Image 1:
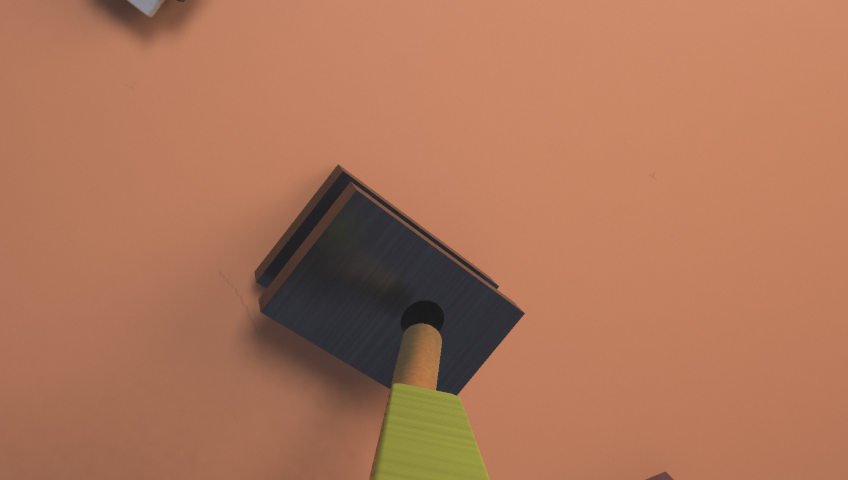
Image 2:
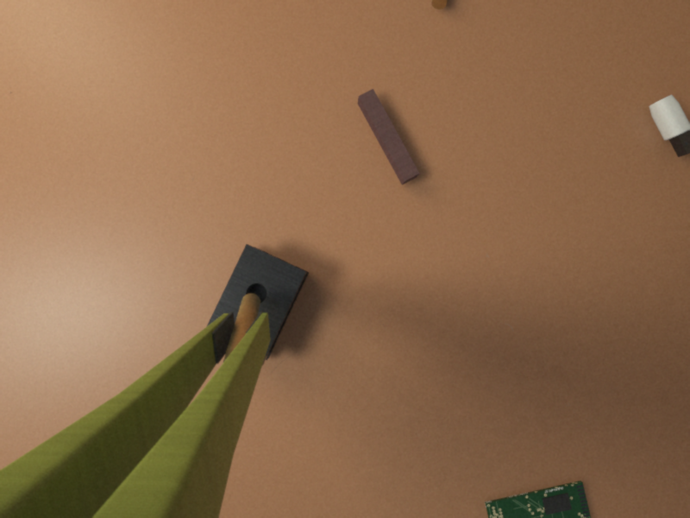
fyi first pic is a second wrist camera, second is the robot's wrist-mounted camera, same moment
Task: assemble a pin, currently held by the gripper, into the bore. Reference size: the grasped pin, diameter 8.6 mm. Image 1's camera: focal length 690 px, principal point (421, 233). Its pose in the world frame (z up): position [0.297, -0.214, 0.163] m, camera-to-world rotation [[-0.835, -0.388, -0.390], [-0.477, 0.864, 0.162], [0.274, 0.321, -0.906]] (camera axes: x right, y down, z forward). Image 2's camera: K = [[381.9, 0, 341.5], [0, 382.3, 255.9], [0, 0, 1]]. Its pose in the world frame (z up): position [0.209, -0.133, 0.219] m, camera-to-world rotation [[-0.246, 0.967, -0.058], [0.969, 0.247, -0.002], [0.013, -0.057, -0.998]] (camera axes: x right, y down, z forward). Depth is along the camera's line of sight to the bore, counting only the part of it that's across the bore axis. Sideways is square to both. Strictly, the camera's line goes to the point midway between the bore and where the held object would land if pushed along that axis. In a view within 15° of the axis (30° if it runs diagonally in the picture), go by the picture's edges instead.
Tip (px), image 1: (422, 341)
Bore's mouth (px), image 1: (422, 321)
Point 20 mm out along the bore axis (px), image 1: (449, 363)
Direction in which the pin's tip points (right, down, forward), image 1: [0.09, -0.35, 0.93]
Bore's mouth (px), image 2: (256, 293)
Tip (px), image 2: (251, 301)
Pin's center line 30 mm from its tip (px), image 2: (243, 331)
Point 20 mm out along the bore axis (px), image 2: (247, 295)
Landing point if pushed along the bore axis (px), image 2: (256, 300)
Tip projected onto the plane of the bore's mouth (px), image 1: (408, 318)

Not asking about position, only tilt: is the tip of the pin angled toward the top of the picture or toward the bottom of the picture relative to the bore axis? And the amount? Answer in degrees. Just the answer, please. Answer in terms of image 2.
Up, 20 degrees

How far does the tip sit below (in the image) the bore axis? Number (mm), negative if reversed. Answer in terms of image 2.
3.5

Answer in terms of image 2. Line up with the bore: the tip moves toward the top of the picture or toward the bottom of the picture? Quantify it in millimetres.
Up, 3.5 mm

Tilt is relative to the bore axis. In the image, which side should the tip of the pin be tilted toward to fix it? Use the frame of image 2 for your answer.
Right

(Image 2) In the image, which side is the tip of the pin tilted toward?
Left

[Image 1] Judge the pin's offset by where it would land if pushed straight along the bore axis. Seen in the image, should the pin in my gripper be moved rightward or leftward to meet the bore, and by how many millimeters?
Rightward, 2.4 mm
